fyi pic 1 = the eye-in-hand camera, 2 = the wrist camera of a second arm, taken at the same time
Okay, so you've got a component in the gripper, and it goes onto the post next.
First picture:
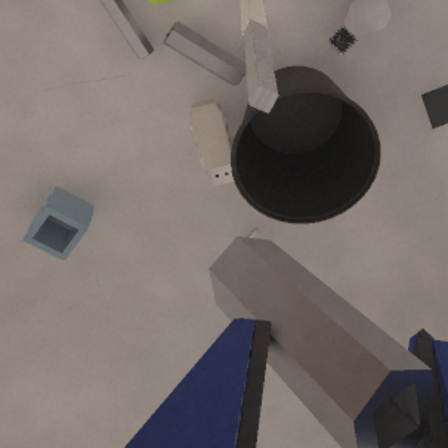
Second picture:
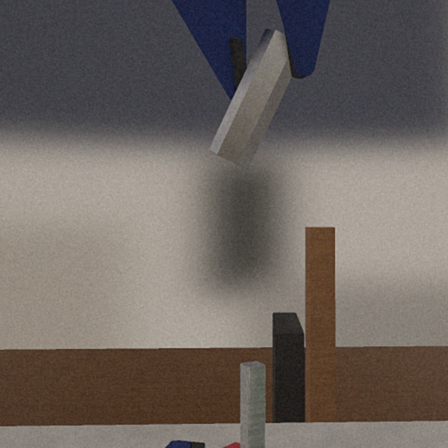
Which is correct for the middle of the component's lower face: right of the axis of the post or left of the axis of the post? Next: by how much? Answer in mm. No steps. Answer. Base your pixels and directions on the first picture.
left, 7.4 mm
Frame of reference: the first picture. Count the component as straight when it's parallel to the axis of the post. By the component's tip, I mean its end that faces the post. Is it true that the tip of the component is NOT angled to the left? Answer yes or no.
no
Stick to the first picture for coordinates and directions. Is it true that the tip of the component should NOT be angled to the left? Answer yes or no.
yes
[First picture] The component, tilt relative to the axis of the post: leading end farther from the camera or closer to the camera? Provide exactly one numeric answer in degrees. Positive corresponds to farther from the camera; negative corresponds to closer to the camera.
8
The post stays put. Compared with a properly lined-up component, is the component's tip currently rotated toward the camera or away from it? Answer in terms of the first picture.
The tip is rotated 8° away from the camera.
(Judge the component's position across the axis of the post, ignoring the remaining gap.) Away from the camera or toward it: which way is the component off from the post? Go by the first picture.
away
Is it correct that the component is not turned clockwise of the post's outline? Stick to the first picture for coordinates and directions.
Yes
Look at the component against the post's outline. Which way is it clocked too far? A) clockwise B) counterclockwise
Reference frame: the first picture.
B
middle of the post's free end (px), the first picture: [263, 99]
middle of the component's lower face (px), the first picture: [243, 270]
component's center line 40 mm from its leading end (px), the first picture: [378, 400]
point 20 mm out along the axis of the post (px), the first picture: [267, 131]
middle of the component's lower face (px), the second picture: [228, 159]
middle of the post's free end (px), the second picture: [252, 364]
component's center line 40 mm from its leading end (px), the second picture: [280, 49]
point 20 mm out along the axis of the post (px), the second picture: [252, 303]
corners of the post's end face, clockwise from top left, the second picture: [239, 363], [257, 361], [265, 365], [248, 367]
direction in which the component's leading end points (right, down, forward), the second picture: [-0.43, 0.90, 0.09]
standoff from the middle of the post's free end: 67.5 mm
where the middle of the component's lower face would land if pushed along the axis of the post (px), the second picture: [227, 363]
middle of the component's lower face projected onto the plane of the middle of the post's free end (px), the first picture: [238, 114]
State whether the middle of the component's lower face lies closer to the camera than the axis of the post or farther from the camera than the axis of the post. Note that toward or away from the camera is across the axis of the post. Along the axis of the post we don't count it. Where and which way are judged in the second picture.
farther
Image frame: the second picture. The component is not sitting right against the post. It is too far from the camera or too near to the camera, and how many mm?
Too far from the camera, by 1.3 mm.
